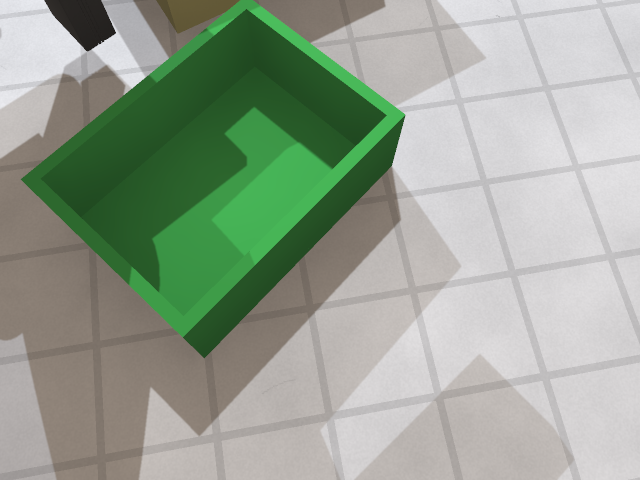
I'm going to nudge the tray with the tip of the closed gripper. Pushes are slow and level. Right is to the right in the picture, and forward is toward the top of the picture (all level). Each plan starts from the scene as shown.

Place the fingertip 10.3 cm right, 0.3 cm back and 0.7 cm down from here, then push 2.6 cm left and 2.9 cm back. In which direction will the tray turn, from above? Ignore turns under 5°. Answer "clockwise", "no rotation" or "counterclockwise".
no rotation

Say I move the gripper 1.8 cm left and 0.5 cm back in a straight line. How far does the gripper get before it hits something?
All the way
